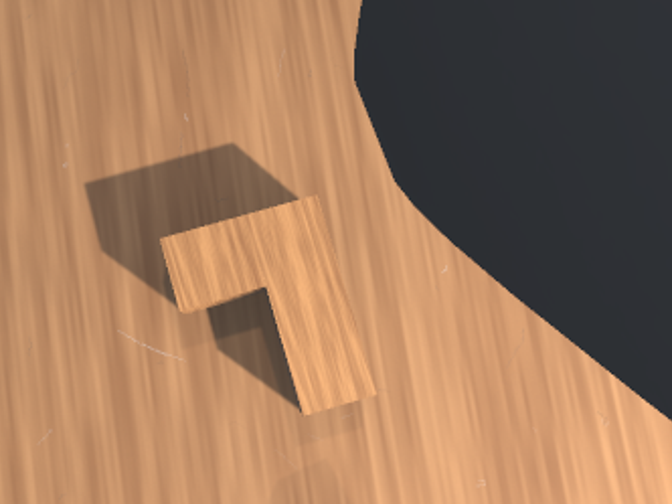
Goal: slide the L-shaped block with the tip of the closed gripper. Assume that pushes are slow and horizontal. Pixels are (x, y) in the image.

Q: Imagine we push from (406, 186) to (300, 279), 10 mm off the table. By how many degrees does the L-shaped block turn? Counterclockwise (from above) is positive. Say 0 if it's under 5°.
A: 0
